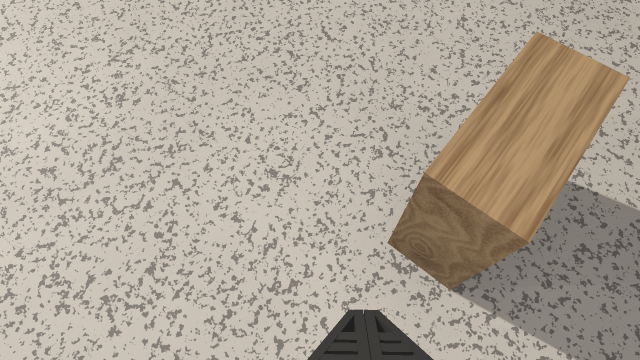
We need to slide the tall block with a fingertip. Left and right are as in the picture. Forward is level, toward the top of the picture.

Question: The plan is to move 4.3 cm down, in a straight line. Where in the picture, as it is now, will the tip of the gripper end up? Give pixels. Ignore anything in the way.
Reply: (351, 333)

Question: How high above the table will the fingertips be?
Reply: 0.9 cm

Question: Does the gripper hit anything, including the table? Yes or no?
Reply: No

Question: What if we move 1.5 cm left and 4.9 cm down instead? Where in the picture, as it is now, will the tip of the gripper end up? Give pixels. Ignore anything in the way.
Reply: (308, 334)

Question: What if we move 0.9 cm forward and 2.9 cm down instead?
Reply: (353, 302)

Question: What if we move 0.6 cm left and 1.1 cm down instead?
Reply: (335, 324)

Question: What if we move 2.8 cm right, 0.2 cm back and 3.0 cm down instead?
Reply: (442, 337)
